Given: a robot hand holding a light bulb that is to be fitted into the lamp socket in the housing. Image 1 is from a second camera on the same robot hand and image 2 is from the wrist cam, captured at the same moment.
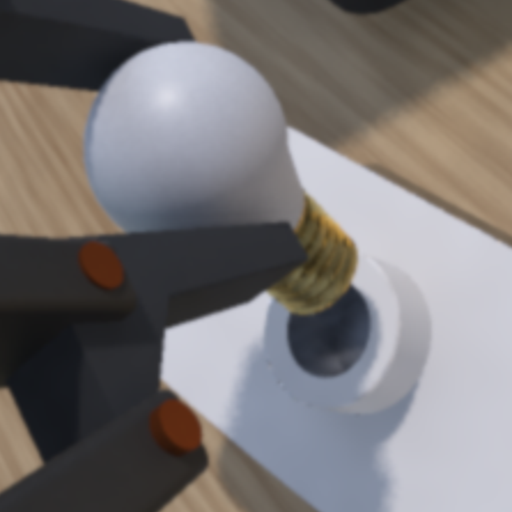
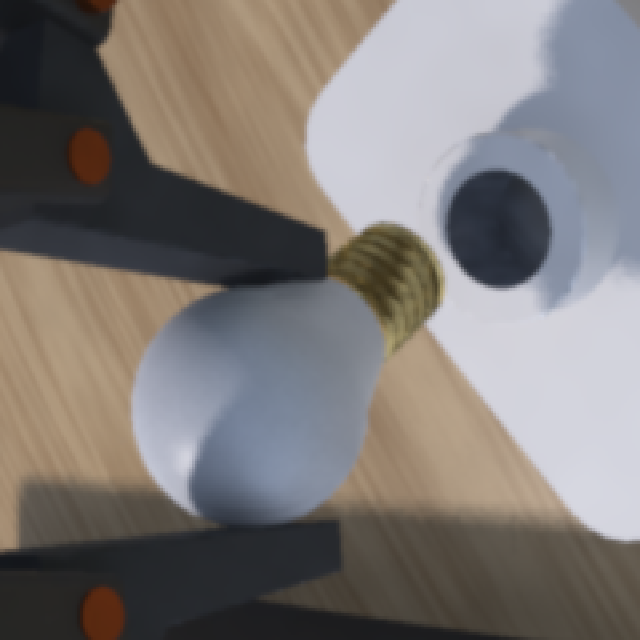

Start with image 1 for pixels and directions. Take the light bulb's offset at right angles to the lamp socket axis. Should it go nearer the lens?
No

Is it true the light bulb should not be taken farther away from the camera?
No

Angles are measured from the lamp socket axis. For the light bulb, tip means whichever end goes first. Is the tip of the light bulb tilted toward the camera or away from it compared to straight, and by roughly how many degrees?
Toward the camera, 9°

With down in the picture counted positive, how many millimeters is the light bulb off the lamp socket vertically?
-7.3 mm

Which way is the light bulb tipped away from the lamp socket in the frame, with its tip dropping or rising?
dropping

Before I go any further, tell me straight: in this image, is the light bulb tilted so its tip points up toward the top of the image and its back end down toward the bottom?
No
